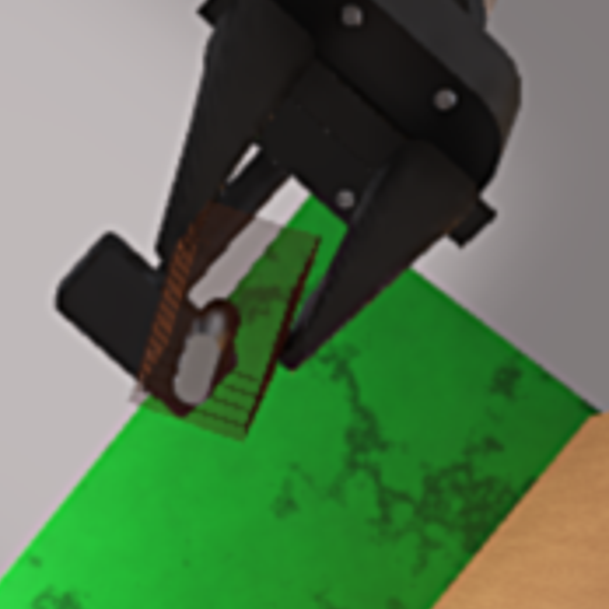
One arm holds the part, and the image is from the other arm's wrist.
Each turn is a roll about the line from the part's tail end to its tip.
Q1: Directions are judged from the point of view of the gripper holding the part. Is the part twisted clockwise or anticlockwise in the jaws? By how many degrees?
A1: clockwise, 24 degrees

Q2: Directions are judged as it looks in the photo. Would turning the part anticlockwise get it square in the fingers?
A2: no
